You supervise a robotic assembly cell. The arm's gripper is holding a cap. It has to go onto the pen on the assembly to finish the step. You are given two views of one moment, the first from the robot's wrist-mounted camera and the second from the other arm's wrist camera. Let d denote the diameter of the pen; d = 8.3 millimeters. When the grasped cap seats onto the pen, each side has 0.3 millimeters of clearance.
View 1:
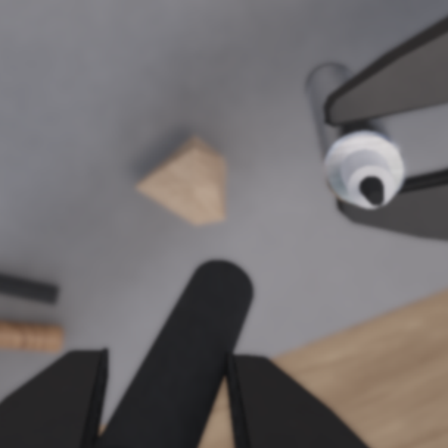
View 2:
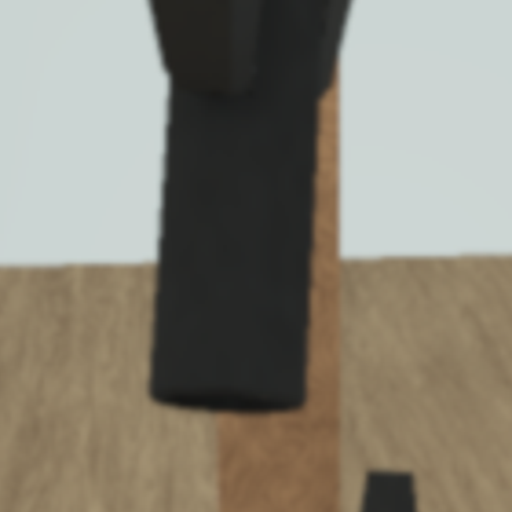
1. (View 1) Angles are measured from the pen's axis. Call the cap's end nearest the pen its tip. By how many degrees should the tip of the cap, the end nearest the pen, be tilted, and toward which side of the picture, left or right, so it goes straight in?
8.6° to the left
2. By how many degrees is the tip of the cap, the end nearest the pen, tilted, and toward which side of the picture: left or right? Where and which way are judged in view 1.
8.6° to the right
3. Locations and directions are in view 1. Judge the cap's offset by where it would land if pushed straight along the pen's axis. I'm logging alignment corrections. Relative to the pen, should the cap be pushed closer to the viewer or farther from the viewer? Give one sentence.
It should be pushed closer to the viewer.
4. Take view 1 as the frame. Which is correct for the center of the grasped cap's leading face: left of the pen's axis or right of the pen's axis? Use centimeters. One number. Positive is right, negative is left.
-2.6
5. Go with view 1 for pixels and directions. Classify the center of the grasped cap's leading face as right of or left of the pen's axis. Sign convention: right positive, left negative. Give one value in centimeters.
-2.6
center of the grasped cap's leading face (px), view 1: (222, 287)
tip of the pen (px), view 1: (376, 199)
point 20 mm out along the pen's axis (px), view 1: (397, 251)
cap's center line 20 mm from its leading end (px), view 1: (190, 355)
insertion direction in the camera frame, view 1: [0.17, -0.26, 0.95]
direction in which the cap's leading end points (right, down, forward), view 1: [0.32, -0.28, 0.91]
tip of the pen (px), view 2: (390, 471)
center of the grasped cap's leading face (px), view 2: (227, 404)
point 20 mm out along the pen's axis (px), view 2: (403, 97)
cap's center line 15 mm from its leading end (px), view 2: (239, 193)
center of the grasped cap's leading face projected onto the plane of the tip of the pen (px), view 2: (225, 446)
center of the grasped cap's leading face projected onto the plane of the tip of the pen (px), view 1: (223, 279)
